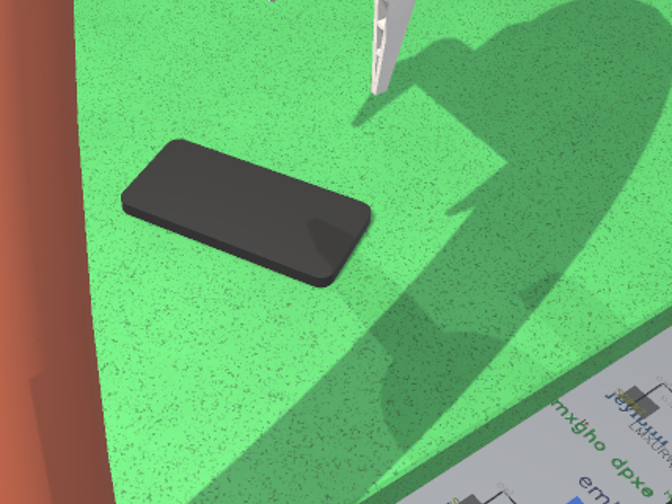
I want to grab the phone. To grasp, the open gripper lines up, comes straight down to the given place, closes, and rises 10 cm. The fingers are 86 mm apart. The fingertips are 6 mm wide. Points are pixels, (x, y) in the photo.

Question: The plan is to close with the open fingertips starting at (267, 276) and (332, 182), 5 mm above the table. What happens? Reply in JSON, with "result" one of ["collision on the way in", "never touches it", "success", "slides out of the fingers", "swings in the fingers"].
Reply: {"result": "success"}
